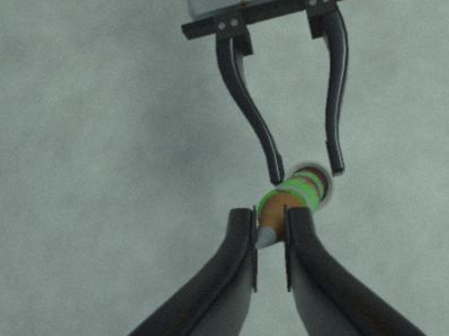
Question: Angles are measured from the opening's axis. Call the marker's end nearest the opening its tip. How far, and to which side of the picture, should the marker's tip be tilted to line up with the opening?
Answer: 3° to the left

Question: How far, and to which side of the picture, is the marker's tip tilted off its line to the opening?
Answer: 3° to the right

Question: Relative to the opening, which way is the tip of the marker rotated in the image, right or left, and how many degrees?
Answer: Right, 3 degrees

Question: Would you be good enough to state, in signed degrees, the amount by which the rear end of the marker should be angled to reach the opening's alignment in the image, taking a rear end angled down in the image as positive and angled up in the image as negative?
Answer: -3°

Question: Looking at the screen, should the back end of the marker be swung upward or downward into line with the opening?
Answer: upward

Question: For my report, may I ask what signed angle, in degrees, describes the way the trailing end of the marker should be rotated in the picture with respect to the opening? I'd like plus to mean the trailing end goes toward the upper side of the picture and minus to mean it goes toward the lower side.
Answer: +3°
